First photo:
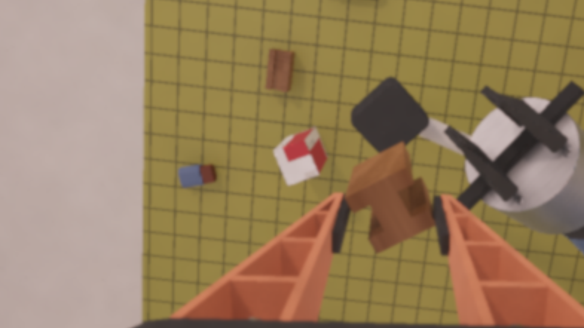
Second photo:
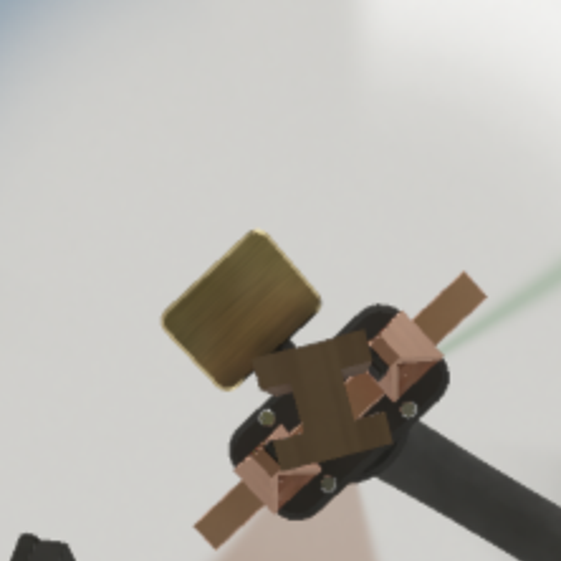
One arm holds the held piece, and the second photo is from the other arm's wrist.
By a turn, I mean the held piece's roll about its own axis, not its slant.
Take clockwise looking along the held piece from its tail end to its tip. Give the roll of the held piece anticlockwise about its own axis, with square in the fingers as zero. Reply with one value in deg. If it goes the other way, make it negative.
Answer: 28
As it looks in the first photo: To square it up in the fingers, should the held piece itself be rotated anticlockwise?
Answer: No
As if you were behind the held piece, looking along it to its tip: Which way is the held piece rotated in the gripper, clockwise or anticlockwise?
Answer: Anticlockwise
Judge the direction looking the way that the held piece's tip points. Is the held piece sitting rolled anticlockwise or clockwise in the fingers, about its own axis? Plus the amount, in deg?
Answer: 28° anticlockwise
